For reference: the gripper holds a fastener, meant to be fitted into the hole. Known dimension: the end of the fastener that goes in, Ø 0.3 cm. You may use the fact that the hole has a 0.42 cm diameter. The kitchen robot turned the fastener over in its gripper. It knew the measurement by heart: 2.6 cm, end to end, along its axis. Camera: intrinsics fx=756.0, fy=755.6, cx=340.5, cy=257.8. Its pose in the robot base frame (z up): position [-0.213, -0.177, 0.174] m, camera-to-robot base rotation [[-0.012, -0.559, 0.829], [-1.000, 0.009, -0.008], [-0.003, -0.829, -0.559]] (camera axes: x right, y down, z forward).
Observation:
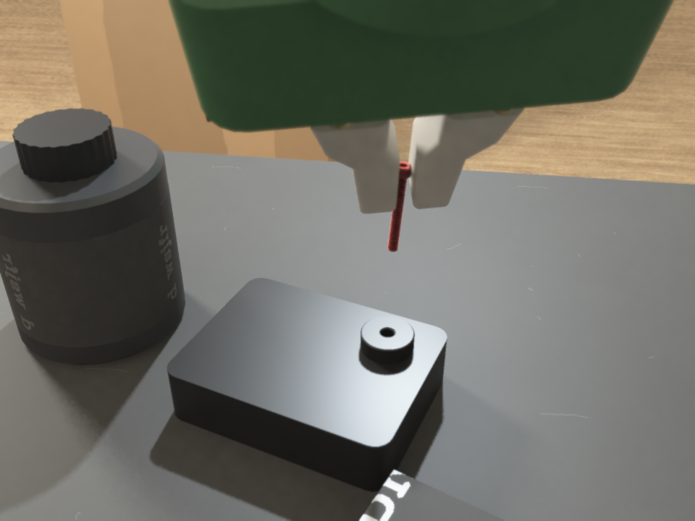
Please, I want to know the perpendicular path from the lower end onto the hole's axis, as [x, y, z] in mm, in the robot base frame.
[4.6, 0.0, 0.0]
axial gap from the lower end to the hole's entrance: 33.8 mm
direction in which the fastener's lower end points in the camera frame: [-0.07, 0.83, 0.55]

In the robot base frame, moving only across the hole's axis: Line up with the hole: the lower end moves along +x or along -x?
+x

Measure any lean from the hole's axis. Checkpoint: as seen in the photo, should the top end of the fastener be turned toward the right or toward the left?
left

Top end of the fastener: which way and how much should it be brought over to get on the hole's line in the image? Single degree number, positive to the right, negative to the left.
-4°

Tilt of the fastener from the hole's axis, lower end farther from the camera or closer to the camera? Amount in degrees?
closer, 1°

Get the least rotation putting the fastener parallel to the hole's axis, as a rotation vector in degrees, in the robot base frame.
[-4, 0, 0]
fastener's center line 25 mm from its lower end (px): (402, 169)
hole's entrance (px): (387, 332)
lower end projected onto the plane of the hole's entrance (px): (388, 341)
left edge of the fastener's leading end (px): (387, 248)
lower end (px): (392, 249)

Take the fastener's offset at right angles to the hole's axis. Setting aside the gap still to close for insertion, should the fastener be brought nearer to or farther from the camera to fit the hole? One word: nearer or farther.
farther

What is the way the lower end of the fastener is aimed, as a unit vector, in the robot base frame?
[-0.01, 0.07, -1.00]
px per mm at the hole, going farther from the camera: 2.1
